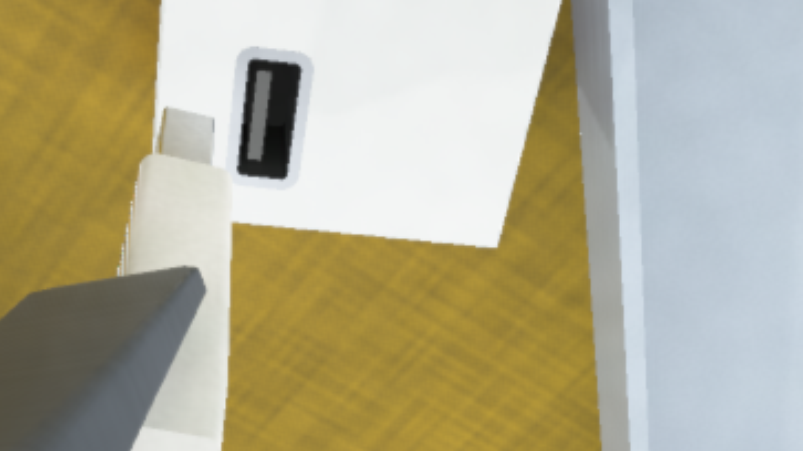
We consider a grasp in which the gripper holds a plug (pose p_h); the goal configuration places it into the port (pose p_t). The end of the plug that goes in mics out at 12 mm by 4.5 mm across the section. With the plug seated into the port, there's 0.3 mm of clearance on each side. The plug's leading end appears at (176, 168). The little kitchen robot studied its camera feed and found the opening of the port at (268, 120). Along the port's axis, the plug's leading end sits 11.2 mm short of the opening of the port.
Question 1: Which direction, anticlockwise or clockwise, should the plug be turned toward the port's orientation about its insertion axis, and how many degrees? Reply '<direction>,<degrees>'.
anticlockwise,8
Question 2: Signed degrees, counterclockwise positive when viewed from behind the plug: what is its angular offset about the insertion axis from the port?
-8
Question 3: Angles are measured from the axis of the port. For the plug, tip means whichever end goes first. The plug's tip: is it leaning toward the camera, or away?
toward
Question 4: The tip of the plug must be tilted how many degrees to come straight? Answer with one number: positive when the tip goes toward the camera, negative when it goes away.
-2°
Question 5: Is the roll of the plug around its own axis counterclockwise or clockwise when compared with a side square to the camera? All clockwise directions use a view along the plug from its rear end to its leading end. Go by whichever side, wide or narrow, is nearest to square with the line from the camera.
Clockwise
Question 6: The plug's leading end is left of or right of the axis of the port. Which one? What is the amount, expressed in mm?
Left, 8.4 mm
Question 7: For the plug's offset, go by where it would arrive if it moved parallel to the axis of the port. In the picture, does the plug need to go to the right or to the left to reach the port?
It needs to go to the right.
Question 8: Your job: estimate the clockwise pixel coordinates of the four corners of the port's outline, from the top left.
(248, 57), (302, 64), (286, 180), (236, 174)
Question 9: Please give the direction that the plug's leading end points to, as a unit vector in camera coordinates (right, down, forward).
[-0.08, -0.64, 0.77]
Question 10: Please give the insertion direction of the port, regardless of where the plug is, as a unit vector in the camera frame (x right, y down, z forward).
[-0.09, -0.61, 0.79]
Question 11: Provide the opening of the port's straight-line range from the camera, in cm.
12.3 cm
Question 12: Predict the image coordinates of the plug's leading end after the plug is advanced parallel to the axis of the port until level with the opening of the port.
(181, 113)
